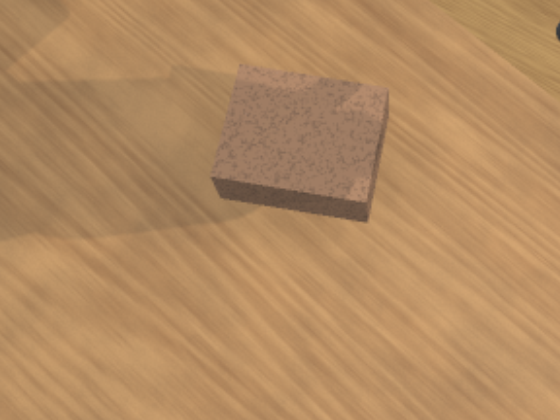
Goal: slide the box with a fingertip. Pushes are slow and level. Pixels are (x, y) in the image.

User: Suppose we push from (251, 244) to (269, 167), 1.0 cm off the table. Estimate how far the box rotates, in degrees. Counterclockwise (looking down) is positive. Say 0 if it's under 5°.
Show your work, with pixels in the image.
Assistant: In the image, it goes mostly up.
The center of mass is at (304, 143). Projected to the push's height, it's at (305, 148).
The push's line passes left of the center of mass.
Pushing up, left of the center of mass, turns it clockwise.
Answer: -24
